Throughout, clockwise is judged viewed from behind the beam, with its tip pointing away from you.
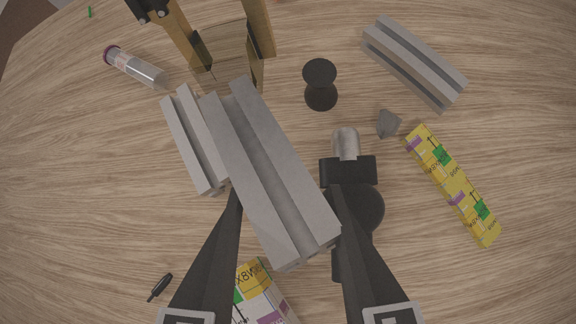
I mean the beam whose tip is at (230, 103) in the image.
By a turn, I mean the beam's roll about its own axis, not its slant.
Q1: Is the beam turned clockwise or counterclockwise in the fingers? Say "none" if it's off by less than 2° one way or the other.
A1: Counterclockwise

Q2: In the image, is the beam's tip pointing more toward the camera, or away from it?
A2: Away
